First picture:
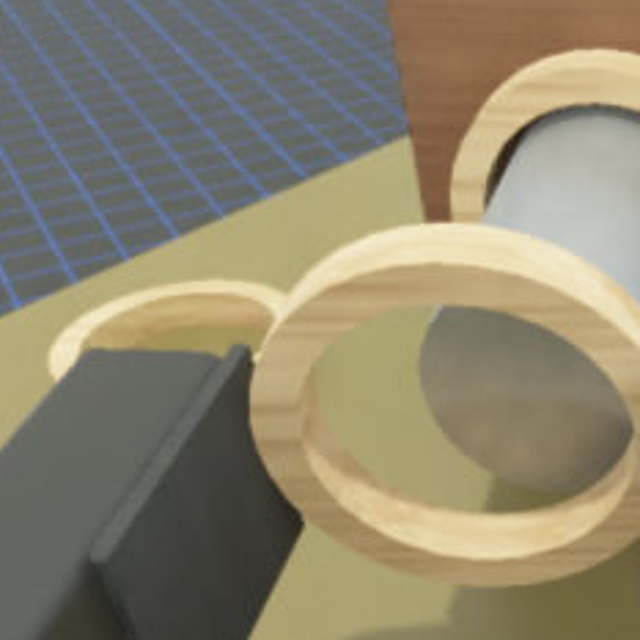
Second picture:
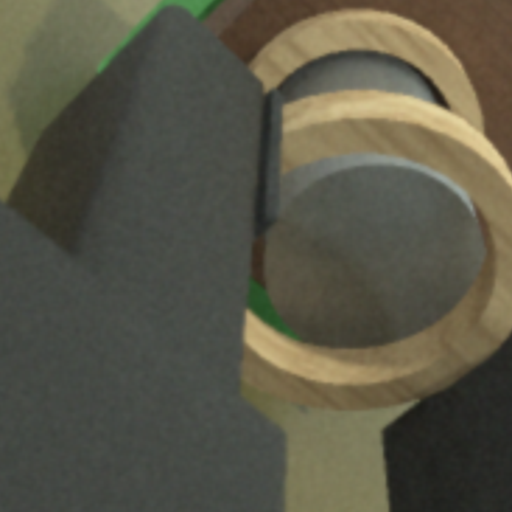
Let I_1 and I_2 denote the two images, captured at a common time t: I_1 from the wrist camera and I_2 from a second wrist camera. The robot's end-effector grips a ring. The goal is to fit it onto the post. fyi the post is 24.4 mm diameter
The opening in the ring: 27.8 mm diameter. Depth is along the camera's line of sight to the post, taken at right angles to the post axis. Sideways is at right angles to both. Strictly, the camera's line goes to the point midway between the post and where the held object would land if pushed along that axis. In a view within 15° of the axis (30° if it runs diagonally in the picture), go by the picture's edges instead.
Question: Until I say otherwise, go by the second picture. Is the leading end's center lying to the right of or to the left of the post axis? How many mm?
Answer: 1.8 mm left
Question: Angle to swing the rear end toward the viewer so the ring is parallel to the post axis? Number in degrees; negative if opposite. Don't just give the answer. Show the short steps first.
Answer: If it were straight, the ring would be seen about 27° from end-on
It's seen about 33° from end-on
Its rear end leans 33 - 27 = 6° away from the viewer, so its leading end points toward the viewer
Answer: 6
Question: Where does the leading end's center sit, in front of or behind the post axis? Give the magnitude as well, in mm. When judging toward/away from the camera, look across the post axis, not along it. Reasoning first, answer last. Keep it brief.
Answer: The second picture: leading end at (353, 244), post at (374, 267)
The first picture: leading end at (479, 399), post at (553, 389)
Let g be the gap along the axis, d the offset away from the second picture's camera, and s the offset to the right in the second picture
s ≈ -1.8 mm
In the second picture it looks -2.7 mm out along the axis: 0.48 g + 0.88 d + 0.01 s = -2.7
In the first picture it looks -5.8 mm across the axis (right is positive): 0.96 d + 0.27 s = -5.8
Solving: g = 4.6 mm, d = -5.5 mm
Answer: 5.5 mm in front
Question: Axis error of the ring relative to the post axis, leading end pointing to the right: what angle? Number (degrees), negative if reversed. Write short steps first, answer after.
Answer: Leading end at (353, 244)
10 mm back along its center line: (360, 301)
If it were straight, that would be at (360, 291)
The difference has a component of 1.5 px to the left
At about 10.39 px/mm, that's 1.5 / 10.39 = 0.1 mm
Its rear end leans asin(0.1 / 10) = 1° that way, so its leading end points to the right
Answer: 1
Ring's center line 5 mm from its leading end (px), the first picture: (472, 436)
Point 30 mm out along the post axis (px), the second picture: (401, 432)
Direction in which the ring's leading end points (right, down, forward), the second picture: [-0.02, -0.56, 0.83]
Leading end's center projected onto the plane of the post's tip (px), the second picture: (351, 225)
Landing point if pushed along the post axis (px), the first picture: (491, 371)
